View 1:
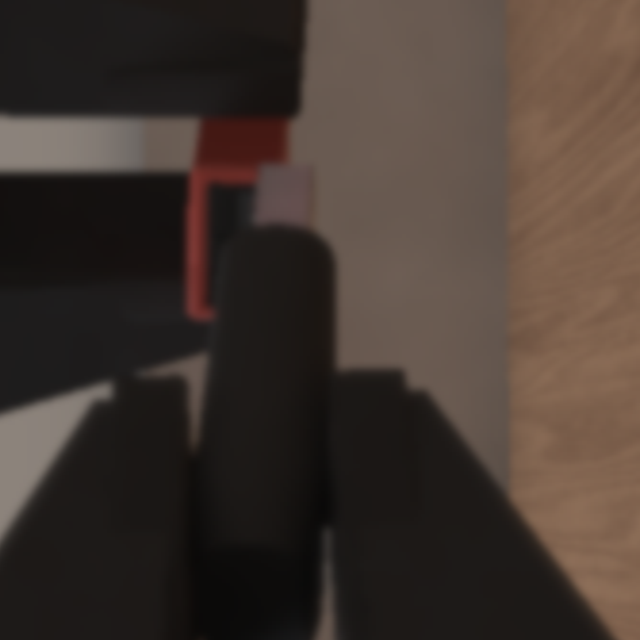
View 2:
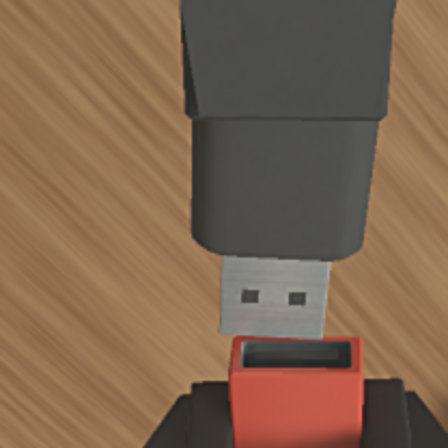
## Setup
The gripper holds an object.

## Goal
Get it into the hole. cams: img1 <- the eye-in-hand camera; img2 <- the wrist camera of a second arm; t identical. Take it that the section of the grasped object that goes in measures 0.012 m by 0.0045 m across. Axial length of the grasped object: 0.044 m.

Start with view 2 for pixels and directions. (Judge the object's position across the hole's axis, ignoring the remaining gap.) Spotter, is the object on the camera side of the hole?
No
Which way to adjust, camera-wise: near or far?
Near.
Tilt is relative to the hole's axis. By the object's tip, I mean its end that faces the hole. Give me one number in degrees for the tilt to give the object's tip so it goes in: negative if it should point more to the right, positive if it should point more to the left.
-5°
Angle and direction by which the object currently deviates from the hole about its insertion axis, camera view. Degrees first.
3° counterclockwise
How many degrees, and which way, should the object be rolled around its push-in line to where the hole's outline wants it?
3° clockwise.
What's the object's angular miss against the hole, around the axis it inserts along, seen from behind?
3 degrees counterclockwise
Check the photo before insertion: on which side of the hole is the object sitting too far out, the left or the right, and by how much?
The left, 2.9 mm
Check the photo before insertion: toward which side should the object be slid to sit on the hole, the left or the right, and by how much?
The right, 2.9 mm
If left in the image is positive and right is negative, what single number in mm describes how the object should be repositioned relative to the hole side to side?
-2.9 mm
